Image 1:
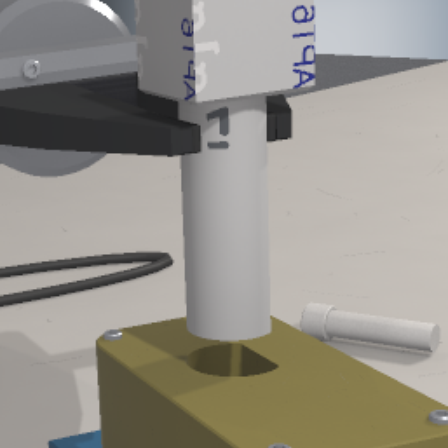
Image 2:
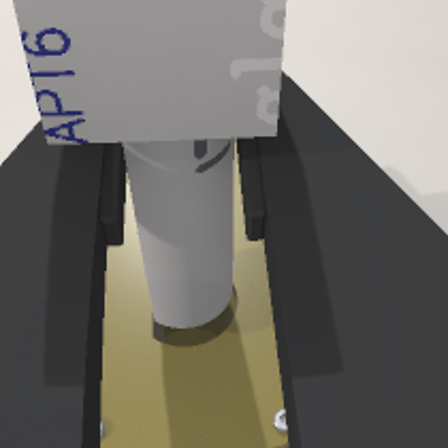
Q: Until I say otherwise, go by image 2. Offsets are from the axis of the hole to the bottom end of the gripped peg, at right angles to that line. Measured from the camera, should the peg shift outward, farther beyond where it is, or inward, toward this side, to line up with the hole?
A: Outward
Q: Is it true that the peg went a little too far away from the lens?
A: No
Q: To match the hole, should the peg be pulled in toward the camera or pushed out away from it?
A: Pushed out
